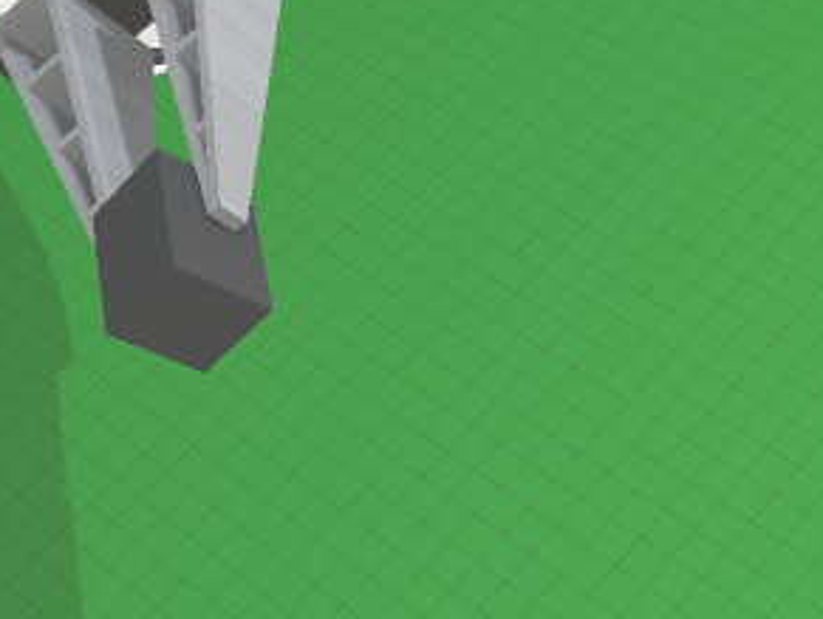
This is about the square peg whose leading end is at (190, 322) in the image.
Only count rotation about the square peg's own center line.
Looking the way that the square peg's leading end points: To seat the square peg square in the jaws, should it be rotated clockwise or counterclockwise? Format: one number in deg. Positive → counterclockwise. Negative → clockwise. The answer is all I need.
8
